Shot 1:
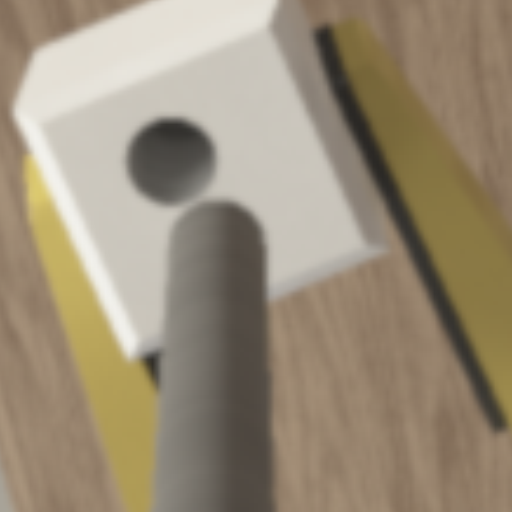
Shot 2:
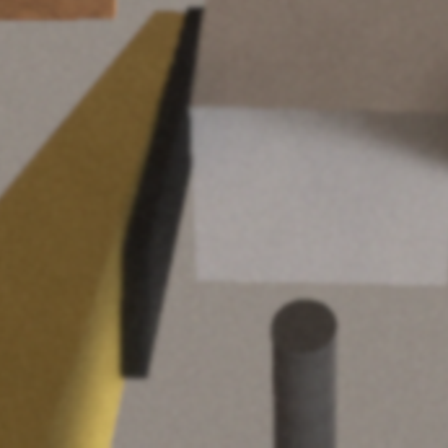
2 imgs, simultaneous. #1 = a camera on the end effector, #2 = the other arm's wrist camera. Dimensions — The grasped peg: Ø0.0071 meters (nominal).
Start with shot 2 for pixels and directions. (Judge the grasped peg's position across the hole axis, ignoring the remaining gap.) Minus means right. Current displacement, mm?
3.2 mm

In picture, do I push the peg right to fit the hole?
Yes

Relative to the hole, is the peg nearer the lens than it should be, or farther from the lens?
Nearer

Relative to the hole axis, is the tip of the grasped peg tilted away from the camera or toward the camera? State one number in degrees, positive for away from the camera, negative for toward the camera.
4

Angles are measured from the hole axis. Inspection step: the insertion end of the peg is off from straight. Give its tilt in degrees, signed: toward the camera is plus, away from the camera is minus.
-4°
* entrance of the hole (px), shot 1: x=171, y=161
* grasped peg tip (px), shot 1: x=217, y=245
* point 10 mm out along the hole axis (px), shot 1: x=167, y=195
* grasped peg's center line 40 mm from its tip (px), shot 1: x=214, y=494
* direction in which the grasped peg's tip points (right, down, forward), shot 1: [-0.03, -0.22, 0.97]
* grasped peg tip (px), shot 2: x=304, y=325
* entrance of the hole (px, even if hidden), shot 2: x=340, y=174
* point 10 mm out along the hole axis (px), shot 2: x=337, y=241
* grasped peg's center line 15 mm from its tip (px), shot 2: x=305, y=421
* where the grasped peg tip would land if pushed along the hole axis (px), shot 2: x=307, y=192
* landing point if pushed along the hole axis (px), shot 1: x=220, y=171
